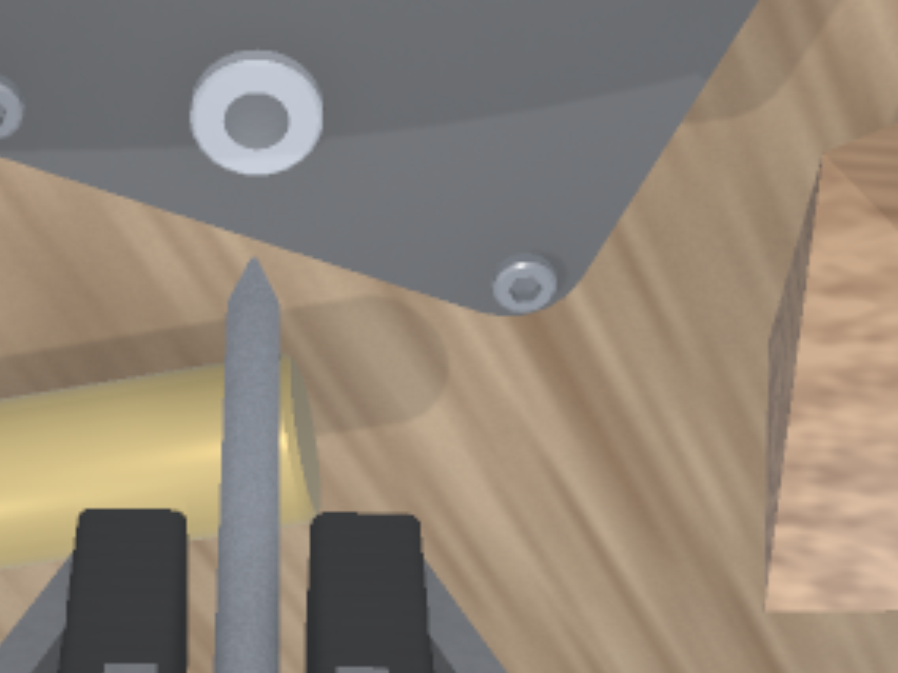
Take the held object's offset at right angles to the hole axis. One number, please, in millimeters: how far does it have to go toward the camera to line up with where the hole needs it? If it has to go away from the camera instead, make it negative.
-1 mm
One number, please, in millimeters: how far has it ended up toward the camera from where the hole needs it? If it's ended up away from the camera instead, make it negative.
+1 mm
